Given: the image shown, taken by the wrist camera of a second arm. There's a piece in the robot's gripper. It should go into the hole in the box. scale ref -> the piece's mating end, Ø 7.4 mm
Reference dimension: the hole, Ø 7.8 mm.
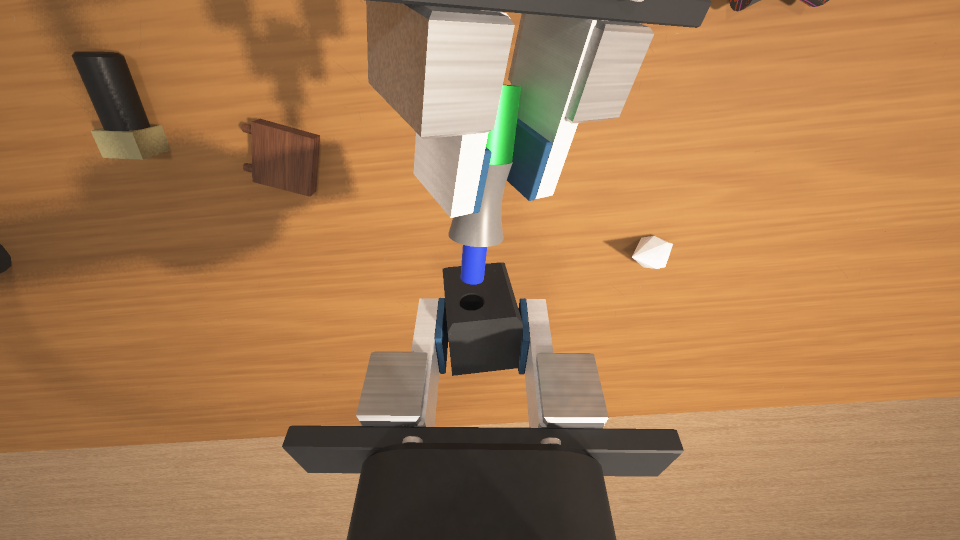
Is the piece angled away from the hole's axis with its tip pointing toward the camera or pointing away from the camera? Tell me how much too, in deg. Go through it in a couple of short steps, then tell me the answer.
If it were straight, the piece would be seen about 50° from end-on
It's seen about 61° from end-on
Its tail end leans 61 - 50 = 11° away from the camera, so its tip points toward the camera
Answer: 11 deg toward

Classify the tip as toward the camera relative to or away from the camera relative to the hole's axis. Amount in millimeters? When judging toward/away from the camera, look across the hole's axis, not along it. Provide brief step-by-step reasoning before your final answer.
Tip at [472, 279], hole at [471, 301]
Gap along the axis ≈ 8.3 mm
Pushed straight in, it lands at [472, 298]
Its miss has a component of 3.1 px away from the camera
Scale that way ≈ 2.07 px/mm
Offset = 3.1 / 2.07 = 1.5 mm
Answer: 1.5 mm away

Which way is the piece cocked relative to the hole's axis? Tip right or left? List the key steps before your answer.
Tip at [472, 279]
20 mm back along its center line: [477, 219]
If it were straight, that would be at [469, 224]
The difference has a component of 7.8 px right
At about 3.46 px/mm, that's 7.8 / 3.46 = 2.3 mm
Its tail end leans asin(2.3 / 20) = 7° that way, so its tip points left
Answer: left

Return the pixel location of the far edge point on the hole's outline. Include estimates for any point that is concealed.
[471, 293]

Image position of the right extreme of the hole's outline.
[483, 301]

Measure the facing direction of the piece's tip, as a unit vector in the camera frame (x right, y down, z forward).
[-0.08, 0.89, 0.45]

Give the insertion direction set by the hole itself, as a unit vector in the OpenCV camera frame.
[0.02, 0.79, 0.62]

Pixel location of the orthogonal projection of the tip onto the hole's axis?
[470, 282]
